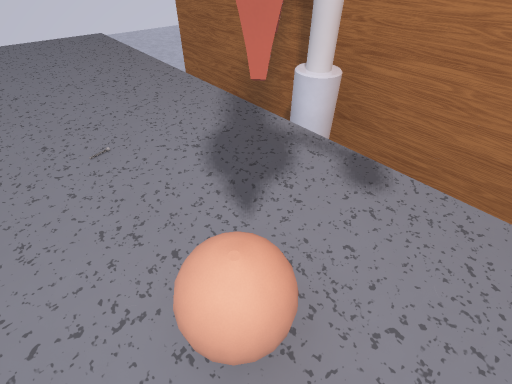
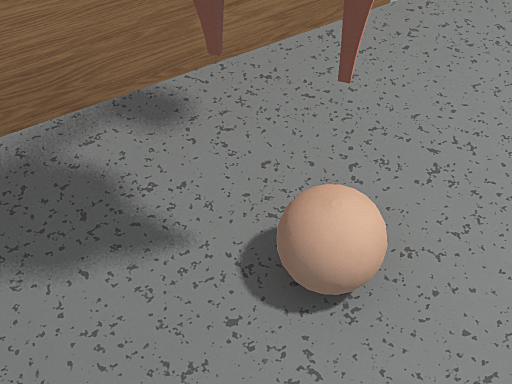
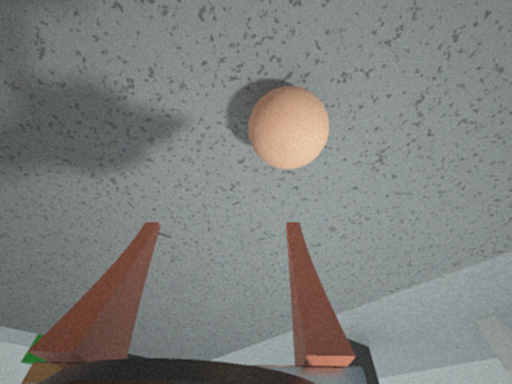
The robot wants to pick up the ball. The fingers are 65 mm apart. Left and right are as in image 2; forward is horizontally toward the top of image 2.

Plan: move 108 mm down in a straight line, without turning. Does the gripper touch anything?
Yes.
